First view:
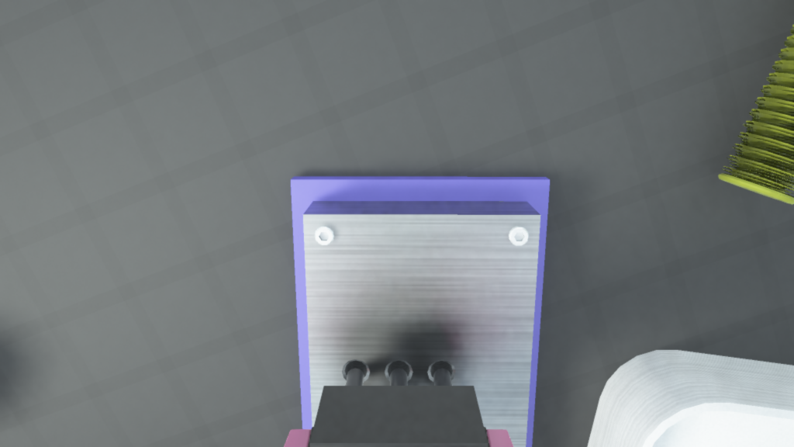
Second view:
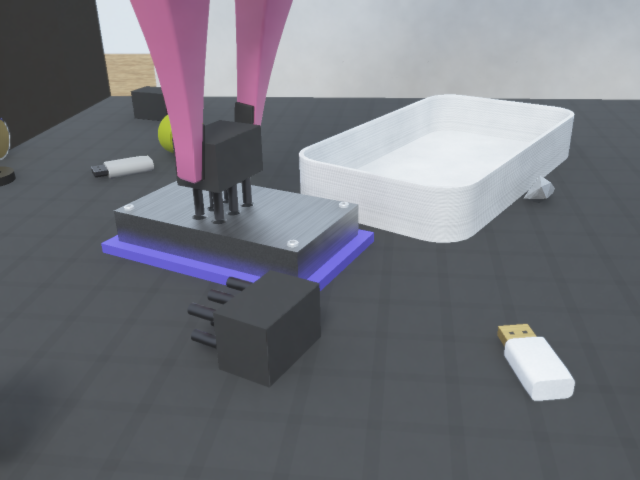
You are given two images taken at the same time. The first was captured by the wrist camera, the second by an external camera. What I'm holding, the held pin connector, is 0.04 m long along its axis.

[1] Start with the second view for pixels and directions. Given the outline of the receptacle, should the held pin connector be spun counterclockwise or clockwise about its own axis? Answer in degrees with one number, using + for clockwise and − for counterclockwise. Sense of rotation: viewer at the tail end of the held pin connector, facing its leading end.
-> 0

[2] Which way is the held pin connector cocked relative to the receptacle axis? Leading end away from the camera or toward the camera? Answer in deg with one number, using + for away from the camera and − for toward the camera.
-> 0

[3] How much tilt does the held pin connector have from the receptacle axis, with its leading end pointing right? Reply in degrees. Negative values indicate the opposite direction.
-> 0

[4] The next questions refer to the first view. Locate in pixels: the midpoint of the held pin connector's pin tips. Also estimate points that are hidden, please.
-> (398, 395)

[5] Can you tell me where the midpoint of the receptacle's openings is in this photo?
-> (398, 391)

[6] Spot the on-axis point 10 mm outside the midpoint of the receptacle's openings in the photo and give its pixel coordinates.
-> (398, 411)

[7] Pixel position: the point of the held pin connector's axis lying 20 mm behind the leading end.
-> (398, 438)

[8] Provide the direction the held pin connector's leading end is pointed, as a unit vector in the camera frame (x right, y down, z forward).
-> [0.00, -0.25, 0.97]

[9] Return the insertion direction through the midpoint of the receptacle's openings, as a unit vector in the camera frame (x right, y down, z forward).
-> [0.01, -0.25, 0.97]

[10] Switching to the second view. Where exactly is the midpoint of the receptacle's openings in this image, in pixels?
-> (223, 210)

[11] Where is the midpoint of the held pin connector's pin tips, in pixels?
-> (224, 207)

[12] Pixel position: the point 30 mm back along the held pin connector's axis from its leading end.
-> (219, 150)

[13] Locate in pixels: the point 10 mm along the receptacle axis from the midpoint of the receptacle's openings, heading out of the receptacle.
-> (222, 192)

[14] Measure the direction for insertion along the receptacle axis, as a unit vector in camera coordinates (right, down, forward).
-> [0.02, 0.90, 0.43]

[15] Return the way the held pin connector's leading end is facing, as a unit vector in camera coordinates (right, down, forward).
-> [0.02, 0.91, 0.42]

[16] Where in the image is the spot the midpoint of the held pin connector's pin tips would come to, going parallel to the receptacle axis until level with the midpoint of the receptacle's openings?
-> (224, 210)

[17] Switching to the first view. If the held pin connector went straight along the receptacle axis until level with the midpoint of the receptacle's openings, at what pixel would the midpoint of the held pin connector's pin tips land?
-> (398, 392)

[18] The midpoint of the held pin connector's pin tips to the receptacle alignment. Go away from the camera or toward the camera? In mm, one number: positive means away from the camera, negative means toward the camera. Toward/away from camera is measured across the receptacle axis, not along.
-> -0.4
